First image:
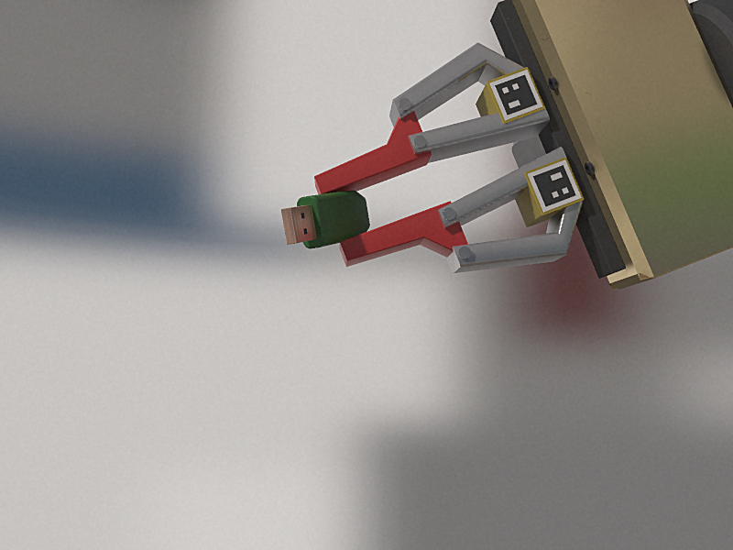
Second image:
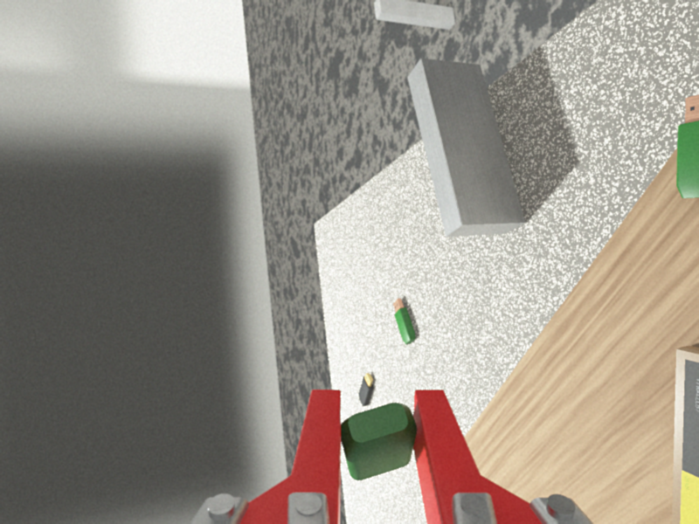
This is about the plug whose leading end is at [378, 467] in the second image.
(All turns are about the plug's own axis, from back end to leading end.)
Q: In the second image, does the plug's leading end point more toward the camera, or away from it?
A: away

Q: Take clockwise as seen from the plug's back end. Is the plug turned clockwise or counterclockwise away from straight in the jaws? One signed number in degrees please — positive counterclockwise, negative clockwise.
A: 16

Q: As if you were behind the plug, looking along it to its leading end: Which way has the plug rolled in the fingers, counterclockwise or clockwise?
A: counterclockwise

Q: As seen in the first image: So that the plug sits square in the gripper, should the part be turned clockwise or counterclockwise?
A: counterclockwise
